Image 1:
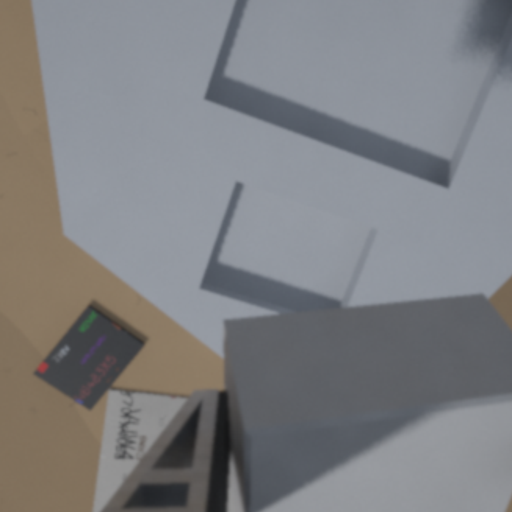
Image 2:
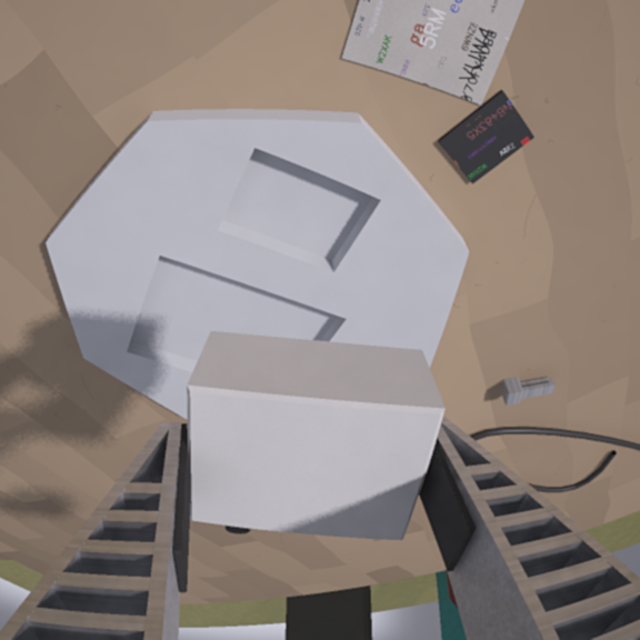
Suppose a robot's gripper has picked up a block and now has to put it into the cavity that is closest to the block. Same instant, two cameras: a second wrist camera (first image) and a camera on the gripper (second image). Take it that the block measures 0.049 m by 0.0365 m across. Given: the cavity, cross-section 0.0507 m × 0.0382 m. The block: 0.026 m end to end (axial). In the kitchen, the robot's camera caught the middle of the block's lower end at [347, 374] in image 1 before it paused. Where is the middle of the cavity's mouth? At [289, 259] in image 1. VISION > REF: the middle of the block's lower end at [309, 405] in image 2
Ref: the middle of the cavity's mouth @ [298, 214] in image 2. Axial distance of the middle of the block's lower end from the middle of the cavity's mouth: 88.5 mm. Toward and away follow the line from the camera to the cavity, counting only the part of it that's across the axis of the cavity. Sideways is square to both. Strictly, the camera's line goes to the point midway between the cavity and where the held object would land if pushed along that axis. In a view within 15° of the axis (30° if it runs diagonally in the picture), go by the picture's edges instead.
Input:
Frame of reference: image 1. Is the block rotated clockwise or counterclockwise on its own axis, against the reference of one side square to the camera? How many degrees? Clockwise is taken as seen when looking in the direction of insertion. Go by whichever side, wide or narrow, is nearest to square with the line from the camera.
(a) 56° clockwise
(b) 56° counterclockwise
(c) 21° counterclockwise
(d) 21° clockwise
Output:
d
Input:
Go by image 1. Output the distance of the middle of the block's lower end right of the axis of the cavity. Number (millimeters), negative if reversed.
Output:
-1.2
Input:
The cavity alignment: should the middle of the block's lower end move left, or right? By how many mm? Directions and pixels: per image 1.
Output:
1.2 mm right
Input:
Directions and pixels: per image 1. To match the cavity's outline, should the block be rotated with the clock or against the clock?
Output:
with
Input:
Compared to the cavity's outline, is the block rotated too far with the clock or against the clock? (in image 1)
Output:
against
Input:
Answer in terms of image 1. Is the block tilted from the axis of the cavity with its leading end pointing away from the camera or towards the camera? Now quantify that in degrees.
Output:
20° towards
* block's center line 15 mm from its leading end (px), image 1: [371, 434]
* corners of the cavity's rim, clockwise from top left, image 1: [236, 180], [378, 229], [337, 330], [198, 288]
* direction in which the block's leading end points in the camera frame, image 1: [-0.20, -0.56, 0.80]
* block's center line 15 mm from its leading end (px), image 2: [308, 443]
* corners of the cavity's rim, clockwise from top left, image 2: [254, 147], [381, 200], [333, 272], [217, 230]
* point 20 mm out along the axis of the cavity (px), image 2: [299, 245]
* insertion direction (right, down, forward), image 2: [0.08, -0.70, 0.71]
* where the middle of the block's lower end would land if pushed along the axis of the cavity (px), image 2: [300, 211]
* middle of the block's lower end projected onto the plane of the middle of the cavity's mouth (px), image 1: [287, 263]
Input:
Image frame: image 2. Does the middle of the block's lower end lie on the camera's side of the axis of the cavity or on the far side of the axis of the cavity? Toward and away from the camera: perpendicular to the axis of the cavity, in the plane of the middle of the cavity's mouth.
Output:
camera's side
